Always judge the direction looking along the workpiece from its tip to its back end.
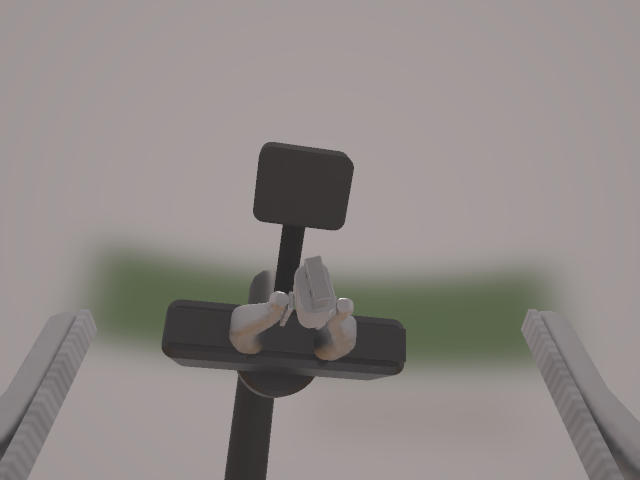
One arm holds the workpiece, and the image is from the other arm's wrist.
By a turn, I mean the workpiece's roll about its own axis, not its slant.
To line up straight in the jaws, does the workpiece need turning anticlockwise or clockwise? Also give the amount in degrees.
17 deg clockwise
